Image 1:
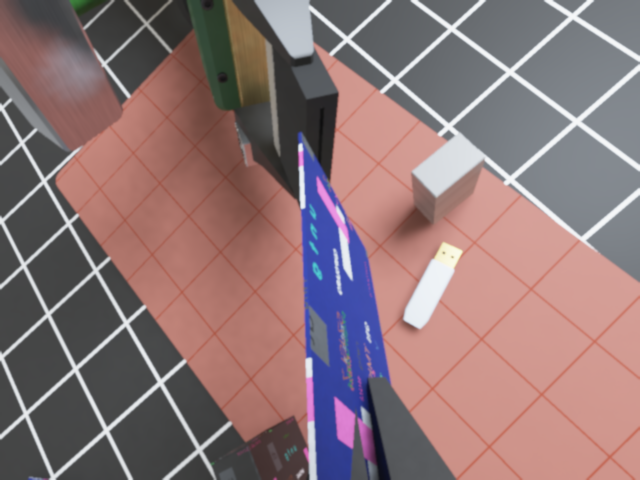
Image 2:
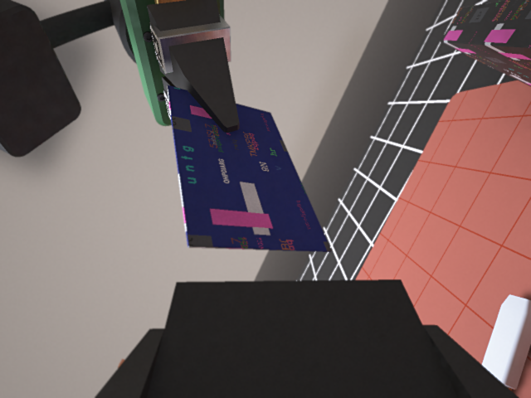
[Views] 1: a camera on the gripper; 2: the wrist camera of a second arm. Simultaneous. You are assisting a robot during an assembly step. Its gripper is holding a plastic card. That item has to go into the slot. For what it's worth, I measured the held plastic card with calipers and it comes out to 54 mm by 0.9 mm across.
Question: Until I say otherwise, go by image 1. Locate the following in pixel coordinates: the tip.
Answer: (337, 200)
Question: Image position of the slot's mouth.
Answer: (318, 169)
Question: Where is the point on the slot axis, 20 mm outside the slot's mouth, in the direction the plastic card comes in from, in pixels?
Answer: (339, 216)
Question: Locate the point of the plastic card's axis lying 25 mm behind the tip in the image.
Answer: (345, 262)
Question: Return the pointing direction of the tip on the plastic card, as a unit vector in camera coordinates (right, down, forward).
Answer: [-0.05, -0.73, 0.68]
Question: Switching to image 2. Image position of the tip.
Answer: (268, 249)
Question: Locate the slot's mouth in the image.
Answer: (288, 292)
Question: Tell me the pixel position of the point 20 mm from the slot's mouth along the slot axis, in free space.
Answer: (283, 244)
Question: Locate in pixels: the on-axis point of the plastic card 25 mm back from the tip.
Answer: (251, 193)
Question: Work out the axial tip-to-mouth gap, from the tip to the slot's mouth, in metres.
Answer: 0.018
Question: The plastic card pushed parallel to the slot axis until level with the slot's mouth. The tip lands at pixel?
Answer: (270, 291)
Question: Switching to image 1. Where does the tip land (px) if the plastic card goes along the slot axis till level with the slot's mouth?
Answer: (319, 159)
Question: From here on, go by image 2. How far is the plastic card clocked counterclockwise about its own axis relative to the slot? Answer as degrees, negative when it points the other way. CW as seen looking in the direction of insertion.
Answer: 23
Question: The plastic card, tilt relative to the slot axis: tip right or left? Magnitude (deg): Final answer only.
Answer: 12° right
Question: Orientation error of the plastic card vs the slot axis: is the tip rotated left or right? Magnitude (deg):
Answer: 12° right
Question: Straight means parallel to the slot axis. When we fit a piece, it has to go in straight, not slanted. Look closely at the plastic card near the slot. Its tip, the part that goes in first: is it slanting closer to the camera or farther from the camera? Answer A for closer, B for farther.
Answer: B
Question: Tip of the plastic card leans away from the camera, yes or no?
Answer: Yes
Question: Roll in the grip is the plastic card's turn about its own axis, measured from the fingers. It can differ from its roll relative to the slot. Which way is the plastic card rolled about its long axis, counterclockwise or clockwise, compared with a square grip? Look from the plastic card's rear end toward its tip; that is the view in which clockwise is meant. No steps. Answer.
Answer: counterclockwise
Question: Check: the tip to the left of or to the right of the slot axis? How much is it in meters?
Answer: 0.005 m left
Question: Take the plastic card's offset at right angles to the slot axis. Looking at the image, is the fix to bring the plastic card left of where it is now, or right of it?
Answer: The fix is to bring it right.
